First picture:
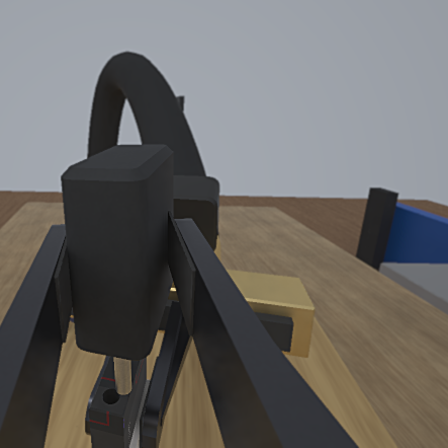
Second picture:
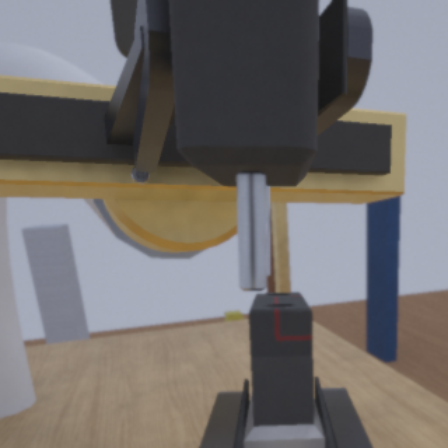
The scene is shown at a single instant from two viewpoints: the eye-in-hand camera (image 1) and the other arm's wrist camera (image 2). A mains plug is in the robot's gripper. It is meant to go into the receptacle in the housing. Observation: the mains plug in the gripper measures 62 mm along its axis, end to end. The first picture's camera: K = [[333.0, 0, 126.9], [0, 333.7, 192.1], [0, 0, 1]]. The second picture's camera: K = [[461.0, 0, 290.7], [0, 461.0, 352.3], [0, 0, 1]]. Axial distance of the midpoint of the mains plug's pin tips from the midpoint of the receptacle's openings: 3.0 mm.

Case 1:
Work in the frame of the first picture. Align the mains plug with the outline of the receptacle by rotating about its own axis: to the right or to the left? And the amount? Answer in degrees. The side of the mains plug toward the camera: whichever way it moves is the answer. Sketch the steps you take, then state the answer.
Across its tip, its midline runs from (126,361) to (140,364)
Matched to the receptacle, that would run from (126,362) to (140,364)
So it's rolled about 1° to the left
So: 1 degree right
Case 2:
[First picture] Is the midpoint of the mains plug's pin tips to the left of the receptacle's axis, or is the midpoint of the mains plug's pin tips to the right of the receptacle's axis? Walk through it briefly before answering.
Tip at (133,363), receptacle at (120,368)
Gap along the axis ≈ 3.0 mm
Pushed straight in, it lands at (133,371)
Its miss has a component of 12.6 px to the right
Scale that way ≈ 3.35 px/mm
Offset = 12.6 / 3.35 = 3.8 mm
So: Right
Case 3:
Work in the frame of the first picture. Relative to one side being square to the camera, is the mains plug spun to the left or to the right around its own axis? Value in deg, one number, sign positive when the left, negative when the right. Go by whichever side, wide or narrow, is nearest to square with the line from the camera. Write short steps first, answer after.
Across its tip, its midline runs from (126,361) to (140,364)
Square to the camera, that would run from (126,363) to (140,362)
So it's rolled about 17° to the left
So: +17
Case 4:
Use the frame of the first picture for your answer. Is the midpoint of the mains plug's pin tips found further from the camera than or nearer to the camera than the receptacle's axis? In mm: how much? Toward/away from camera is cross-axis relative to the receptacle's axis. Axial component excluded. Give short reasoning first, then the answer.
The first picture: tip at (133,363), receptacle at (120,368)
The second picture: tip at (256,282), receptacle at (279,299)
Let g be the gap along the axis, d the offset away from the first picture's camera, and s the offset to the right in the first picture
s ≈ 3.8 mm
In the first picture it looks 1.2 mm out along the axis: 0.69 g + 0.73 d - 0.02 s = 1.2
In the second picture it looks 3.0 mm out along the axis: 0.99 g - 0.1 d - 0.03 s = 3.0
Solving: g = 3.0 mm, d = -1.1 mm
So: 1.1 mm nearer
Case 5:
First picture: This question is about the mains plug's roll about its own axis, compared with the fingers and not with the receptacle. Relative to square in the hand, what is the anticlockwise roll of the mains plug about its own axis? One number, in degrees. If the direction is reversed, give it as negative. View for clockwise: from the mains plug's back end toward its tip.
-19
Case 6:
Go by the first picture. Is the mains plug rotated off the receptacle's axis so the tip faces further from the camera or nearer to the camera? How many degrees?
3 degrees nearer
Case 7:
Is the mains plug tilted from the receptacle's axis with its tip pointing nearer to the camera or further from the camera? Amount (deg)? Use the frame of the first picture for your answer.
3 degrees nearer
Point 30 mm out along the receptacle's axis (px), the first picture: (117,282)
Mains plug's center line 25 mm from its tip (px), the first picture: (130,287)
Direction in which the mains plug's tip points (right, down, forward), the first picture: [0.04, 0.96, 0.27]
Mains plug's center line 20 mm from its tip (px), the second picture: (254,161)
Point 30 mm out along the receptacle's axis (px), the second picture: (273,117)
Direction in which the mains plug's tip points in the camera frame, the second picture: [0.00, 0.96, 0.26]
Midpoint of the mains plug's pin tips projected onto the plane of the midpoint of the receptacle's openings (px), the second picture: (257,299)
